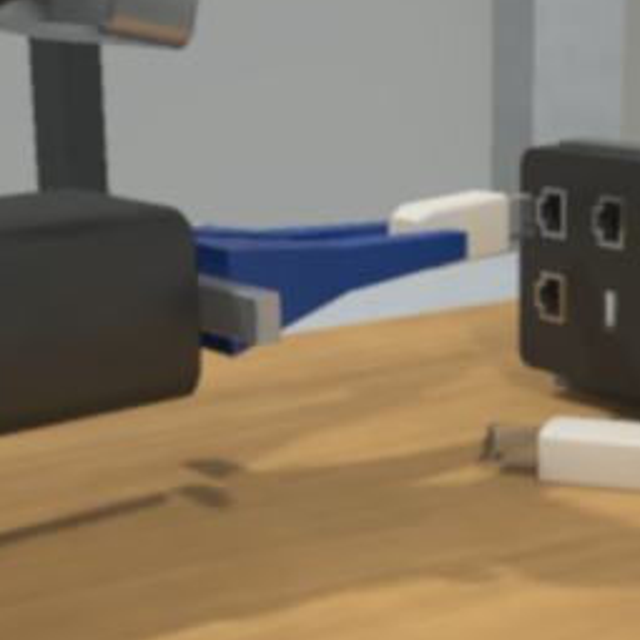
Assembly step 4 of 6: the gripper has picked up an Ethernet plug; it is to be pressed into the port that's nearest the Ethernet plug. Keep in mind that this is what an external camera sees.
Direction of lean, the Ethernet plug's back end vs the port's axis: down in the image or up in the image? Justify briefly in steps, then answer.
Tip at (525, 214)
20 mm back along its center line: (478, 224)
If it were straight, that would be at (473, 222)
The difference has a component of 2.8 px down in the image
At about 3.59 px/mm, that's 2.8 / 3.59 = 0.8 mm
Its back end leans asin(0.8 / 20) = 2° that way, so its tip points up in the image
Answer: Down
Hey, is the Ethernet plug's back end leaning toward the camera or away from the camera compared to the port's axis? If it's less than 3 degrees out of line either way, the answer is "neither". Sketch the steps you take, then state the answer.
If it were straight, the Ethernet plug would be seen about 46° from end-on
It's seen about 41° from end-on
Its back end leans 46 - 41 = 5° toward the camera, so its tip points away from the camera
Answer: Toward
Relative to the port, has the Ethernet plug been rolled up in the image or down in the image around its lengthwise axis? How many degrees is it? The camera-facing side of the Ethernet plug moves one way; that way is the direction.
Up, 1 degree
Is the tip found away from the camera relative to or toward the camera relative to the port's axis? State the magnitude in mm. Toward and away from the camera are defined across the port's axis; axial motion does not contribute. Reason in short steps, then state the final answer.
Tip at (525, 214), port at (553, 213)
Gap along the axis ≈ 11.8 mm
Pushed straight in, it lands at (554, 209)
Its miss has a component of 1.6 px toward the camera
Scale that way ≈ 2.45 px/mm
Offset = 1.6 / 2.45 = 0.7 mm
Answer: Toward, 0.7 mm
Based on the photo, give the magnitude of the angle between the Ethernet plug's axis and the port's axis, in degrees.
6 degrees
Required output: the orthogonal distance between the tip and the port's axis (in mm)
1.1 mm
